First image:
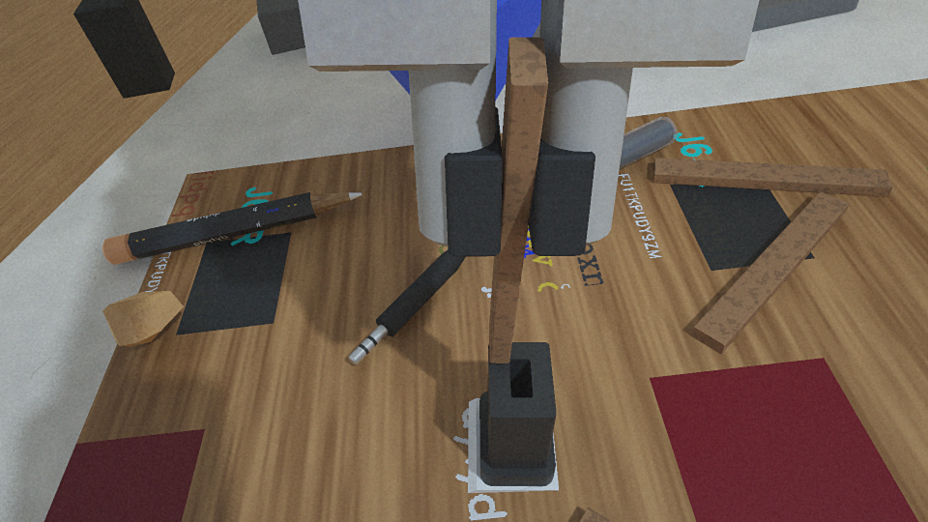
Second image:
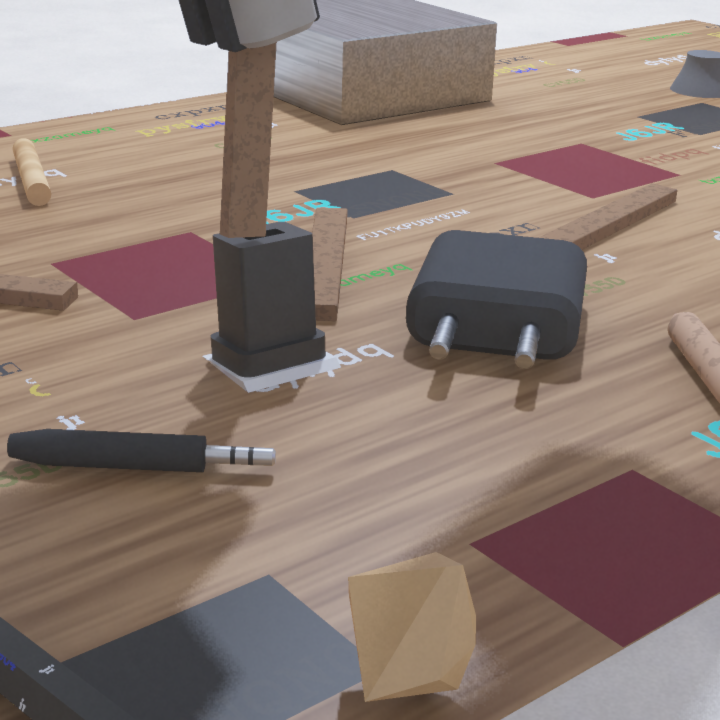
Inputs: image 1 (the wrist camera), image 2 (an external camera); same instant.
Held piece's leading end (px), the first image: (499, 343)
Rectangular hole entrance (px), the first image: (520, 378)
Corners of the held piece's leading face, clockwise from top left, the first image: (489, 325), (508, 325), (509, 363), (489, 363)
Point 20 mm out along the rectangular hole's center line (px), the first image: (526, 320)
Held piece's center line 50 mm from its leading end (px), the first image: (514, 190)
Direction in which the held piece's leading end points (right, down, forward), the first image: [0.00, 0.58, 0.81]
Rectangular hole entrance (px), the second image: (262, 234)
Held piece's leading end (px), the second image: (242, 235)
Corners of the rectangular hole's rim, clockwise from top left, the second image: (238, 235), (275, 228), (286, 232), (248, 240)
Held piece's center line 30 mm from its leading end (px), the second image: (250, 94)
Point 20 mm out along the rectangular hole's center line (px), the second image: (257, 145)
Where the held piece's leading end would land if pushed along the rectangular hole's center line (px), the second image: (243, 244)
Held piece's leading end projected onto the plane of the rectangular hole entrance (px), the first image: (498, 349)

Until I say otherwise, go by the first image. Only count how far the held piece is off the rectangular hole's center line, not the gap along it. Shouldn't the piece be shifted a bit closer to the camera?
Yes

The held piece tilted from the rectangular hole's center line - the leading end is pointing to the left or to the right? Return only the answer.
Left

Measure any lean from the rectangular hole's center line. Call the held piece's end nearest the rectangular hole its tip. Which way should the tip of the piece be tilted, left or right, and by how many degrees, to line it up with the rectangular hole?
Right, 2.0 degrees

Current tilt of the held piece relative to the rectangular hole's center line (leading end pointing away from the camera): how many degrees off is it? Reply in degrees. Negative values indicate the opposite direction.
7.6

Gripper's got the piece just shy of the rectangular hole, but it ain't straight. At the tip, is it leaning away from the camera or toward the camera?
Away

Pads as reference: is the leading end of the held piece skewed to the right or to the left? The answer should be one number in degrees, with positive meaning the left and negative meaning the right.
1.2
